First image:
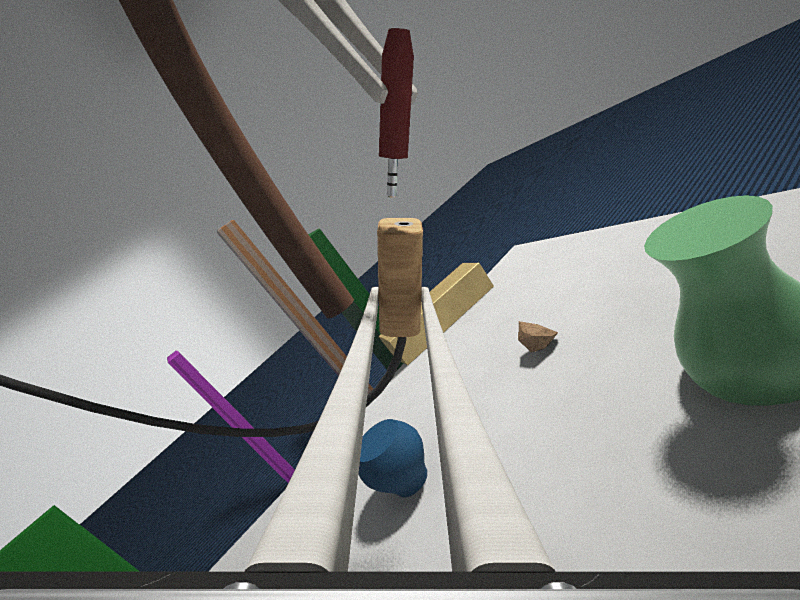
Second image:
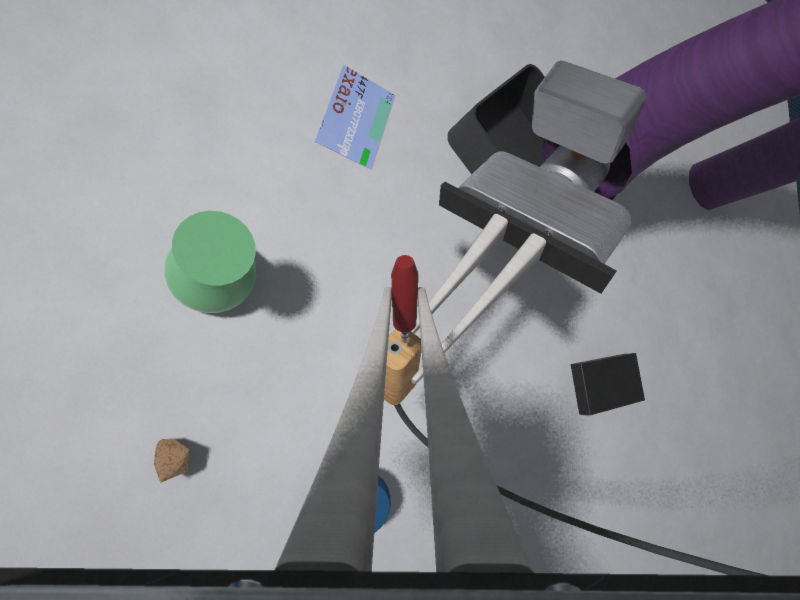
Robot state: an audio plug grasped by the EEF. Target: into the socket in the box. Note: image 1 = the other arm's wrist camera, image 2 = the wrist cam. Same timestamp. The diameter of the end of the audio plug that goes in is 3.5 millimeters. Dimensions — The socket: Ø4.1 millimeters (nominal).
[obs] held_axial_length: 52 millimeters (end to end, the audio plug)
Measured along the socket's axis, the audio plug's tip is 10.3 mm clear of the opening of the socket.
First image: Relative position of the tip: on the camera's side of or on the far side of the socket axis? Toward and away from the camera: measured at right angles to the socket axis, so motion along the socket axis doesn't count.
camera's side

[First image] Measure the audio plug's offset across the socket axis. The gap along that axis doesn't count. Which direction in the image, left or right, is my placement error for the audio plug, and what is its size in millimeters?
Left, 4.6 mm

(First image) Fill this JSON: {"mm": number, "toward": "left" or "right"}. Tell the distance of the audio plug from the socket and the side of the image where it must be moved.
{"mm": 4.6, "toward": "right"}

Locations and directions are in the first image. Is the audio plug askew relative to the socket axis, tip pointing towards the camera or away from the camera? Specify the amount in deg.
0°

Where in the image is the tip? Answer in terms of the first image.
(391, 196)

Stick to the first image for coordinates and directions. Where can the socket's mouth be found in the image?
(403, 223)

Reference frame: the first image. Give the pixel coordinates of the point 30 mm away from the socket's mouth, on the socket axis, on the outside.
(404, 139)

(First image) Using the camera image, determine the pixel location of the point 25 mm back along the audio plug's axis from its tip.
(394, 122)

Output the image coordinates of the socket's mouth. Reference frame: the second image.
(394, 347)

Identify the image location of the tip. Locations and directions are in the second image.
(404, 340)

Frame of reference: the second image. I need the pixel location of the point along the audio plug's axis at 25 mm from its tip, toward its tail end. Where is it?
(404, 307)

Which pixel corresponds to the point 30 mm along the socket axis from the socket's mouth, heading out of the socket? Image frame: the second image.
(396, 311)

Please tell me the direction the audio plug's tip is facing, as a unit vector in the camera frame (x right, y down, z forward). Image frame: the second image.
[0.01, 0.62, 0.78]

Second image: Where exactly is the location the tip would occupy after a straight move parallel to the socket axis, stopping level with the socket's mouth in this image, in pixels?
(403, 351)

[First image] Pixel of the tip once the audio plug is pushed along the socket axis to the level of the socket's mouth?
(391, 224)
